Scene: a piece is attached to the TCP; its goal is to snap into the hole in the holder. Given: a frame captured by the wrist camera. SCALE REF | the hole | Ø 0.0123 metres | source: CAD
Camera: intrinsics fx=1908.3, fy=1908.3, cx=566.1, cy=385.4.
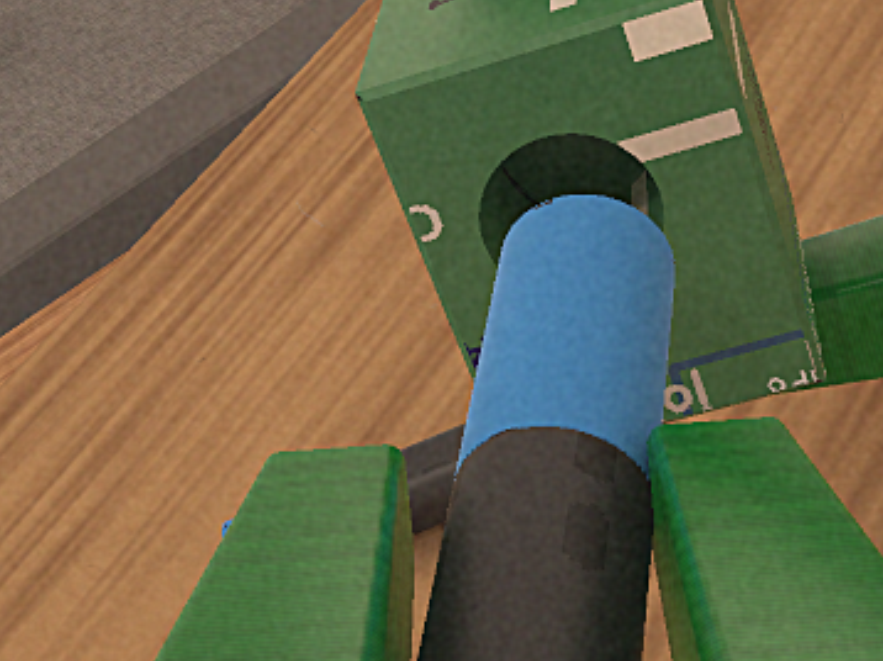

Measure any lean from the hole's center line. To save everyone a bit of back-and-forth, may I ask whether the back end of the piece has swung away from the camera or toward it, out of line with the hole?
Away
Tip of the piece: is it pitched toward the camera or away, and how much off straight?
Toward, 9°
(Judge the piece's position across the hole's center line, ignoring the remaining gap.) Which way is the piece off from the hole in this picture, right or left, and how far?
Right, 1.1 mm
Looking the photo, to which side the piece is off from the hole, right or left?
Right
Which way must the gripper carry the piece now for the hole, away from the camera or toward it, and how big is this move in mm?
Away from the camera, 2.9 mm.
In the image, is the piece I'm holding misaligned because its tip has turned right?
Yes
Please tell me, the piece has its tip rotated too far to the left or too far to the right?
Too far to the right.
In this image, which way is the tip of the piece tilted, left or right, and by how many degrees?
Right, 4 degrees
